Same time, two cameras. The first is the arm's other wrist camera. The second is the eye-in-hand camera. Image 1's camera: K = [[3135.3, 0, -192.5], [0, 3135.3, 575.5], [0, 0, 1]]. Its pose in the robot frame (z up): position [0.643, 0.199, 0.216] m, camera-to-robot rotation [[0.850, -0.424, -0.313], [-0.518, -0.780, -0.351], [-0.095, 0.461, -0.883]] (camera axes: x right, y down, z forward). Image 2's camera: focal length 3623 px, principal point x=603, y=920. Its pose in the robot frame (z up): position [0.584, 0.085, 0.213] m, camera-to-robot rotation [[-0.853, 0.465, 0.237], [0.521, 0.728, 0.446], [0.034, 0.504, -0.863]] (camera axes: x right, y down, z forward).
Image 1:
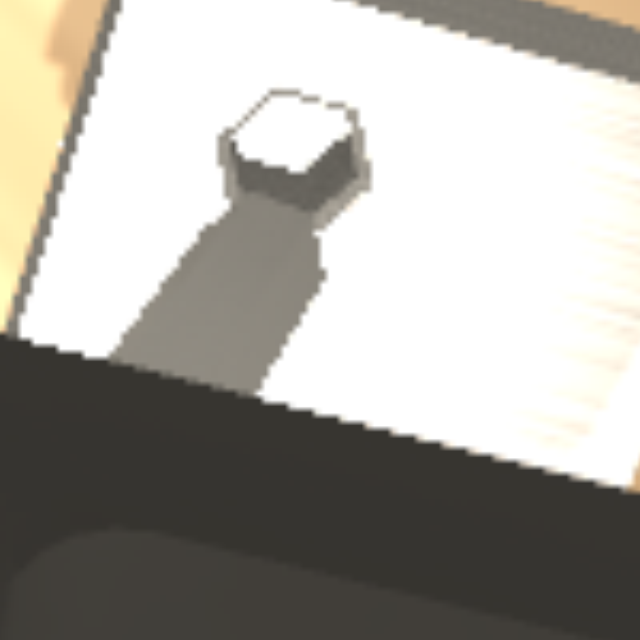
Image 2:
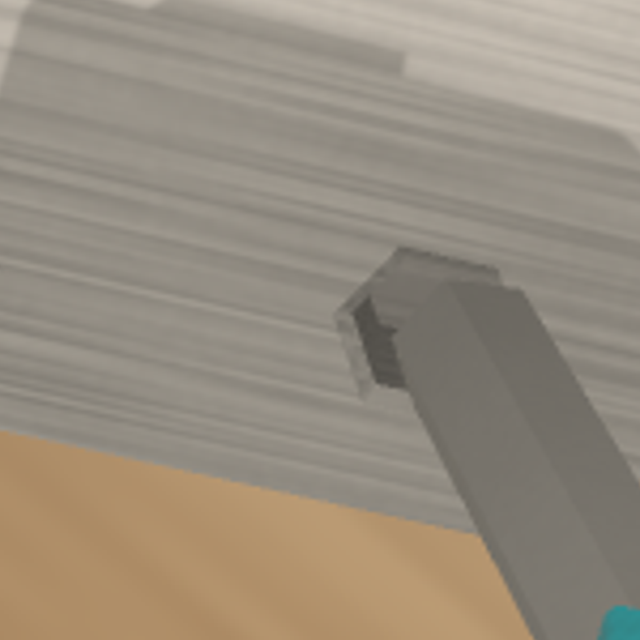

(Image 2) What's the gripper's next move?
Tilt the grasped object's rear end 13.3° left and 3.4° closer to the camera, pivoting on its leading end. Shift the grasped object 1.7 mm left and 2.6 mm farther from the camera. Then guide it straight in.
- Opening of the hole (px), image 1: x=294, y=163
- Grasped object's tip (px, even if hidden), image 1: x=263, y=252
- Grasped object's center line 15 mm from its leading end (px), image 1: x=207, y=337
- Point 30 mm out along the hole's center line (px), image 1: x=319, y=373
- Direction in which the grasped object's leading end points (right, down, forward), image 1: [0.32, -0.38, 0.87]
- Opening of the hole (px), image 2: x=429, y=336
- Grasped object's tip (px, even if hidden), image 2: x=465, y=344
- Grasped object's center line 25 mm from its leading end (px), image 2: x=603, y=591
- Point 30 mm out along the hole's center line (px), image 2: x=424, y=595
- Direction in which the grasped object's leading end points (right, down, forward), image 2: [-0.26, -0.54, 0.80]
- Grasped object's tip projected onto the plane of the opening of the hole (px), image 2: x=465, y=287
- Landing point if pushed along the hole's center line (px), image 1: x=259, y=204
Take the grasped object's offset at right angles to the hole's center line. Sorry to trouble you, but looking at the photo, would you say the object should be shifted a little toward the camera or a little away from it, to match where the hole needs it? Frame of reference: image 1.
toward
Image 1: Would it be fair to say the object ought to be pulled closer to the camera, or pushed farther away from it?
pulled
